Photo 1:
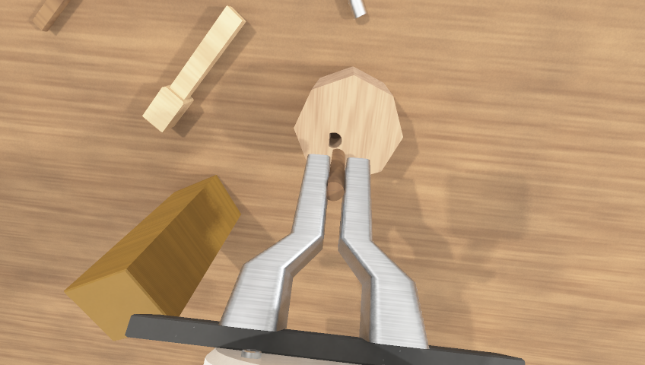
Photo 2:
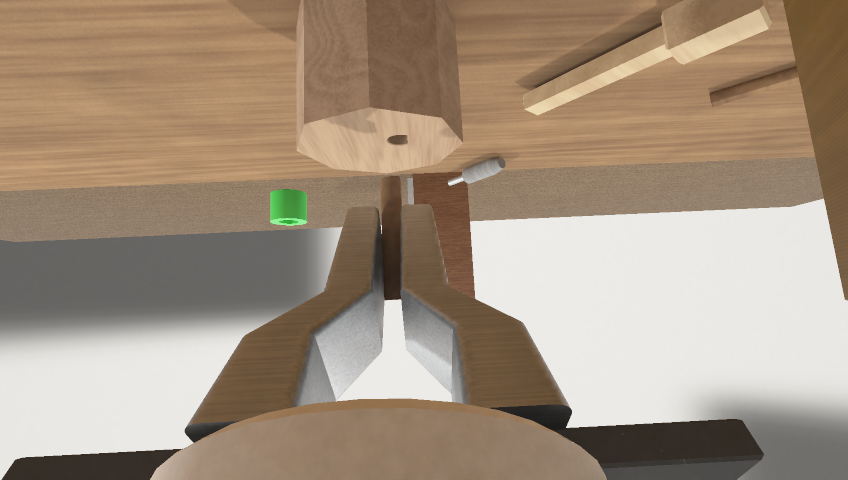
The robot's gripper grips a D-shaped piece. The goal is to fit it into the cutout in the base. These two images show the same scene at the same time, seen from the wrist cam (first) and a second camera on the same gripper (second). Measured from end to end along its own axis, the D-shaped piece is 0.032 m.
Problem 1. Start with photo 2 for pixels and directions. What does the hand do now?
Move the D-shaped piece 2.4 mm to the right and 2.8 mm further from the camera. Then push it straight in.
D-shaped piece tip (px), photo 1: (337, 156)
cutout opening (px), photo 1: (333, 140)
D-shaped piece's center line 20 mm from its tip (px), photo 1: (334, 176)
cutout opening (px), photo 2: (400, 140)
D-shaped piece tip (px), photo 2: (393, 180)
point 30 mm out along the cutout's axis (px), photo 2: (404, 244)
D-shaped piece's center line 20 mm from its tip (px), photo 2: (396, 252)
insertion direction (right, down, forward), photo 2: [-0.05, -0.99, 0.15]
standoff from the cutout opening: 12.4 mm
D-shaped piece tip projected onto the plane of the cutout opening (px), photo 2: (391, 136)
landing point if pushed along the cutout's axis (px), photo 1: (338, 147)
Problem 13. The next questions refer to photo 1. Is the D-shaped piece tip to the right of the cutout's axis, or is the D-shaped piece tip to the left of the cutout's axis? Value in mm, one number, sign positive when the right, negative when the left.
2.4
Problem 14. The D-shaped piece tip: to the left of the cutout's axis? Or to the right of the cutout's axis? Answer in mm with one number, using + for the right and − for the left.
2.4
